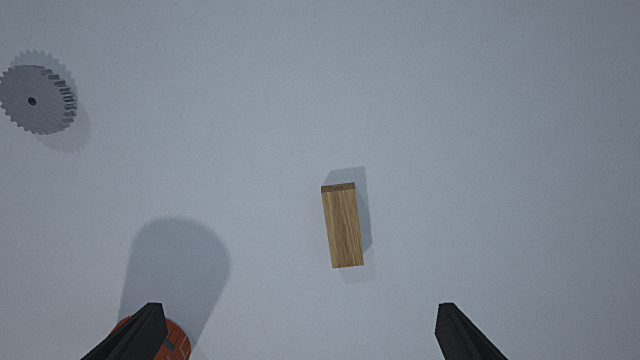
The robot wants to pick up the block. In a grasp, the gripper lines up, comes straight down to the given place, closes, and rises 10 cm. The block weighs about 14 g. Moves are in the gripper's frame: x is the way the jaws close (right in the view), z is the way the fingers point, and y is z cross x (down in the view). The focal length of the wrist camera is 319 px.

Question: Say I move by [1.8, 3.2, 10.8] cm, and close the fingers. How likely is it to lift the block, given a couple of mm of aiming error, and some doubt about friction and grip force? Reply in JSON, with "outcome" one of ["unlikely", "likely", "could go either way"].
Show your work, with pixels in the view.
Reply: Open fingertips: [265, 242] and [407, 242]
Their height above the table: 2.6 cm
Way in: clear.
Between the pads: nothing. They close 1.3 cm short of it.
Answer: {"outcome": "unlikely"}

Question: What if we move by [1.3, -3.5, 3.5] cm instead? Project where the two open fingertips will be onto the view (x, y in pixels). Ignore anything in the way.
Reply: [216, 198] and [448, 197]

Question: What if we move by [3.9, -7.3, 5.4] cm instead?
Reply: [273, 108] and [500, 106]

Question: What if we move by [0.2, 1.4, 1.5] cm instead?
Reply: [191, 317] and [424, 317]

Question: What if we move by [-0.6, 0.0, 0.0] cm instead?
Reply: [151, 317] and [421, 318]

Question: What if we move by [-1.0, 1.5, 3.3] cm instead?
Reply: [182, 293] and [391, 293]

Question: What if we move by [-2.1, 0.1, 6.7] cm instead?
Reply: [184, 234] and [362, 234]

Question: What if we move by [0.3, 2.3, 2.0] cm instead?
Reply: [201, 323] and [423, 323]
